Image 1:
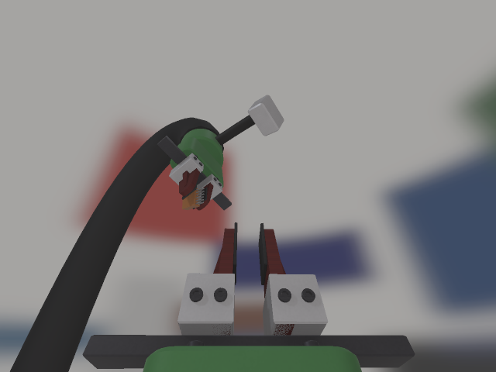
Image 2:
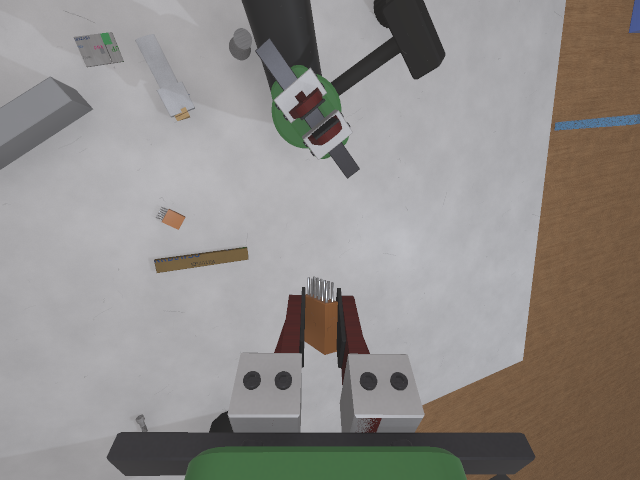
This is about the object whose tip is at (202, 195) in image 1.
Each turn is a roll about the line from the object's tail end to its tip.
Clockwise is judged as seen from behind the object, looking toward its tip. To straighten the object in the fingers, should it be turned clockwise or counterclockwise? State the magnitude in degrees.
counterclockwise, 31.2°
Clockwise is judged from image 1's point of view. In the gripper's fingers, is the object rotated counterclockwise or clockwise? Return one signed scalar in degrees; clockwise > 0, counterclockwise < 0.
-31.2
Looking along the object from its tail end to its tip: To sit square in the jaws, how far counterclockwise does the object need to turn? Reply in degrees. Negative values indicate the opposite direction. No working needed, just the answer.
31.2
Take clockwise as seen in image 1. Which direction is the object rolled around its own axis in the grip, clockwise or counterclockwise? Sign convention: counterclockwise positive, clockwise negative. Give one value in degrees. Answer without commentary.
31.2
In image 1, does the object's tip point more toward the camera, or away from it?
toward
